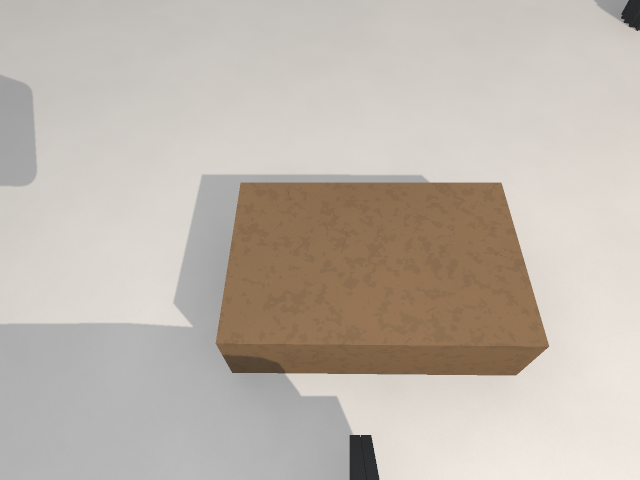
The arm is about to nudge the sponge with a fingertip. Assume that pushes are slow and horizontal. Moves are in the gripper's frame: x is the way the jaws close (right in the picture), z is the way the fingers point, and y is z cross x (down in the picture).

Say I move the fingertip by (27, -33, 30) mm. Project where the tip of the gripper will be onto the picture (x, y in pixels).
(430, 326)

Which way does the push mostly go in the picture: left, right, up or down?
up

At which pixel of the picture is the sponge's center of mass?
(371, 274)

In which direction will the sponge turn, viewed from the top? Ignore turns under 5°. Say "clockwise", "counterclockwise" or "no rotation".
counterclockwise
